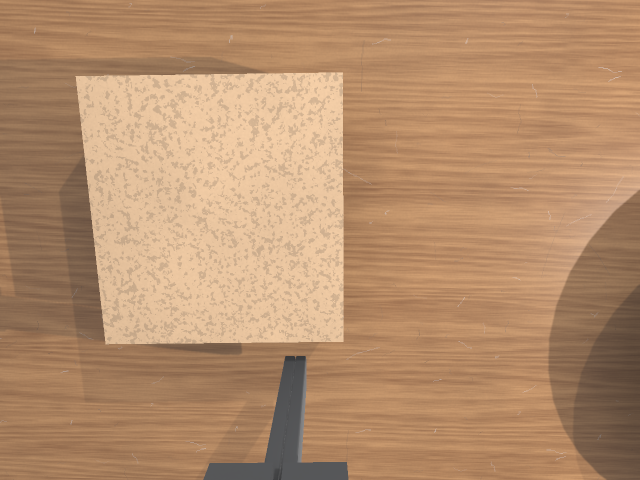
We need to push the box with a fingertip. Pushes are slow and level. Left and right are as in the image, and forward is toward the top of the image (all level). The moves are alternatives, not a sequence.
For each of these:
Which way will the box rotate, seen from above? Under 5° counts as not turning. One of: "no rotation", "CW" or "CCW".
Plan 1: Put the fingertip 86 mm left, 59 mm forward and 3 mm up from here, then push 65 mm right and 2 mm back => no rotation
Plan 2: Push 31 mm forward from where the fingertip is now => CCW
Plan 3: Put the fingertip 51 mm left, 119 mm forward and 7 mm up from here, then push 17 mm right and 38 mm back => no rotation
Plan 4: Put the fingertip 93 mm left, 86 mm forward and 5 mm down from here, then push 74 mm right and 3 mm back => CW
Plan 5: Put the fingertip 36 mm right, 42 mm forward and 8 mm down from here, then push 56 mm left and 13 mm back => CW
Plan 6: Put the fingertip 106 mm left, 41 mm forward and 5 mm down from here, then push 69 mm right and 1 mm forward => CCW
